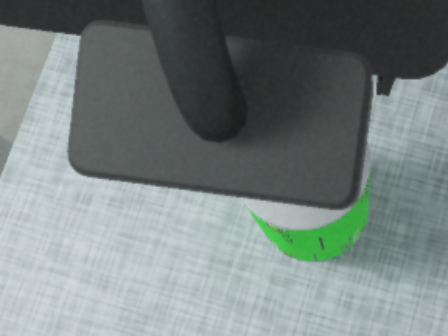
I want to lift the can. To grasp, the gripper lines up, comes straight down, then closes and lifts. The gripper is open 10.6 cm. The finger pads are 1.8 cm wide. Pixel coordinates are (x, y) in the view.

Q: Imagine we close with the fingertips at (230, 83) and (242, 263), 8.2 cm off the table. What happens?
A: It slips out as the fingers close.
